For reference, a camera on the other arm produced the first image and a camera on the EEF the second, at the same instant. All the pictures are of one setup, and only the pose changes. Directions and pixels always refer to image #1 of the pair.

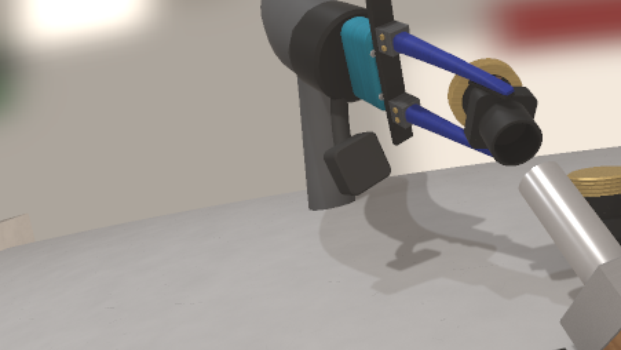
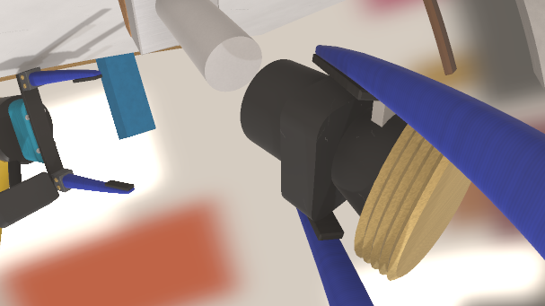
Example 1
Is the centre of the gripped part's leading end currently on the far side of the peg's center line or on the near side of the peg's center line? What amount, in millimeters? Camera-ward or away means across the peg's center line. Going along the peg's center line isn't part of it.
2 mm to the far side
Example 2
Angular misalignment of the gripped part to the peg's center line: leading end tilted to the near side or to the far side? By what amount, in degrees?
16° to the near side
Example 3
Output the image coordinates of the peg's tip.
(539, 178)
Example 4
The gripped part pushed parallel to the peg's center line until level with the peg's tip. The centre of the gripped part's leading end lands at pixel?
(542, 178)

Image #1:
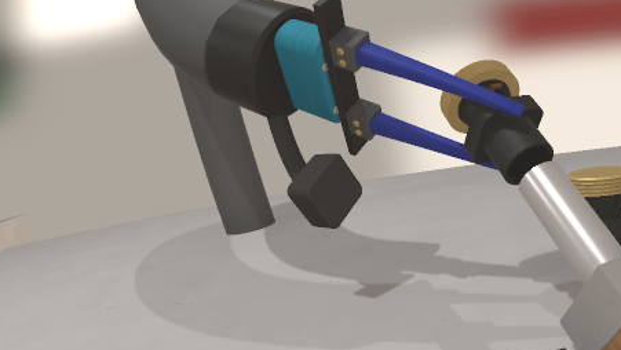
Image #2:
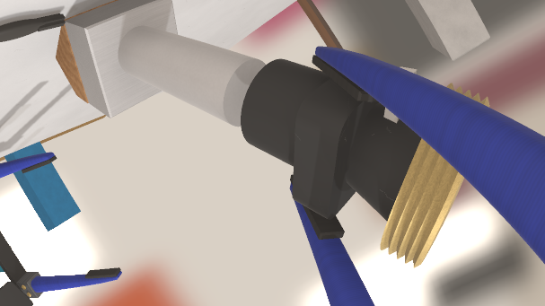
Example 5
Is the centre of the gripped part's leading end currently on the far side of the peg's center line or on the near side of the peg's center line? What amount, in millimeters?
0 mm
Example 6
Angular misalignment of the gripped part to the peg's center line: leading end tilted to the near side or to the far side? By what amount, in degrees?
0°
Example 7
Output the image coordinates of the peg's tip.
(539, 178)
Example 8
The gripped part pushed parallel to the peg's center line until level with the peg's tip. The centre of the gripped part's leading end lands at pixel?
(539, 178)

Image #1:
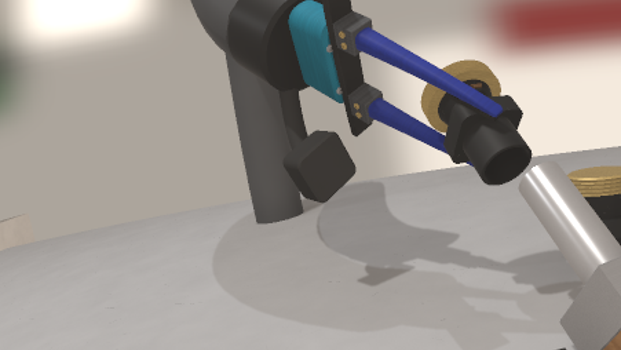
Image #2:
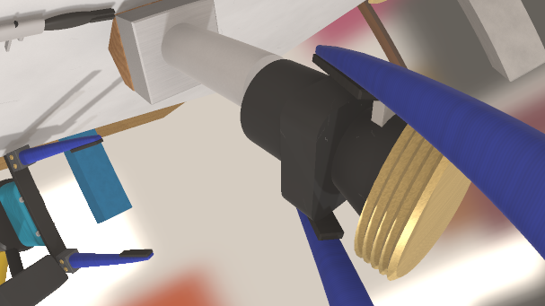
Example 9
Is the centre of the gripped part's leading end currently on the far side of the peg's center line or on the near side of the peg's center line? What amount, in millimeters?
4 mm to the near side
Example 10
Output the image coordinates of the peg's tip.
(539, 178)
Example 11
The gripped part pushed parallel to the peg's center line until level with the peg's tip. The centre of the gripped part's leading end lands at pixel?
(521, 186)

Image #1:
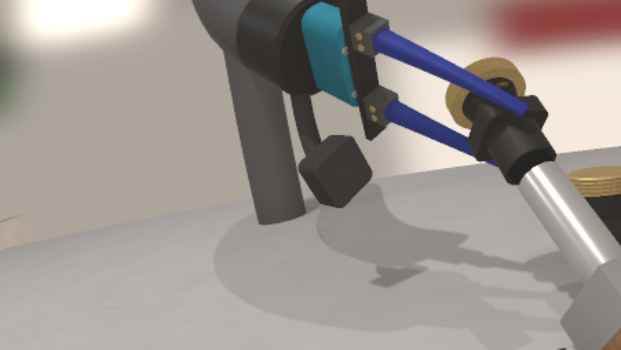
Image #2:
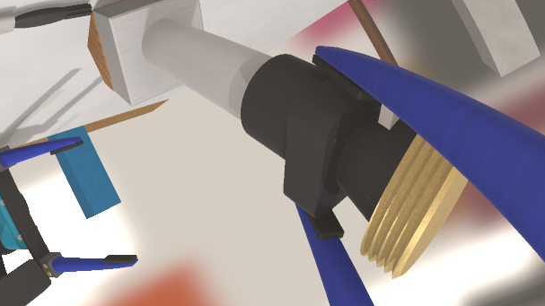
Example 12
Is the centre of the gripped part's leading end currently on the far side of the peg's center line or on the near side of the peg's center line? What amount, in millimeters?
0 mm
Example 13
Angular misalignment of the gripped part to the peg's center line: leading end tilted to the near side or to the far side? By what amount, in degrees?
1° to the far side
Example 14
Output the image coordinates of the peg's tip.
(539, 178)
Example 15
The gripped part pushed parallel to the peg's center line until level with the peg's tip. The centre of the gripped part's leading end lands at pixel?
(539, 178)

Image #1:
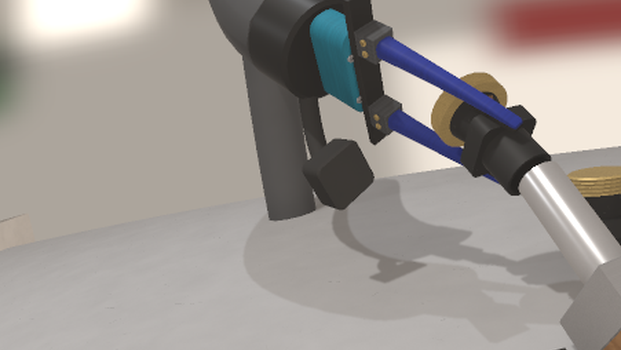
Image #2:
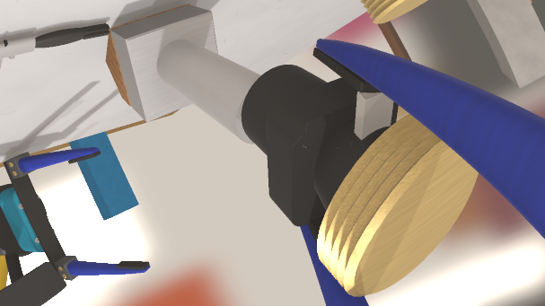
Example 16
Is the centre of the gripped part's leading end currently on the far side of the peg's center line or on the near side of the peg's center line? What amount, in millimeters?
5 mm to the far side
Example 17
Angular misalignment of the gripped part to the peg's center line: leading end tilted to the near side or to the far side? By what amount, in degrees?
5° to the far side
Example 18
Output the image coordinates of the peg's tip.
(539, 178)
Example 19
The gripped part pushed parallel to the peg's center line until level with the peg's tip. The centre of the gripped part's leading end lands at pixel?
(537, 186)

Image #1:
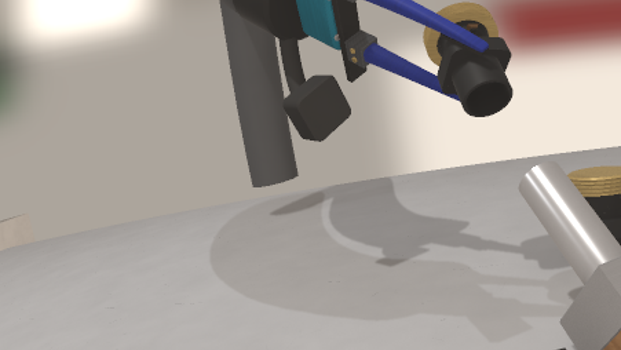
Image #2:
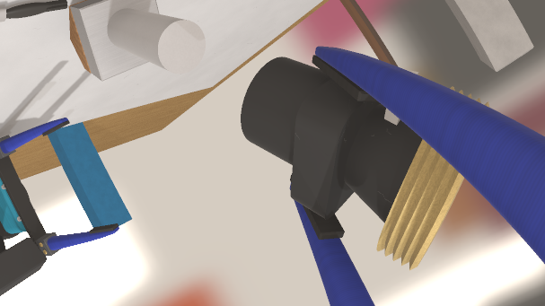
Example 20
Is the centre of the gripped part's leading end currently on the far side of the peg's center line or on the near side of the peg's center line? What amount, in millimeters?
6 mm to the near side
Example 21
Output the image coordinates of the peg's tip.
(539, 178)
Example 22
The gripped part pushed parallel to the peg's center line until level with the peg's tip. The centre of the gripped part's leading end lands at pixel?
(540, 169)
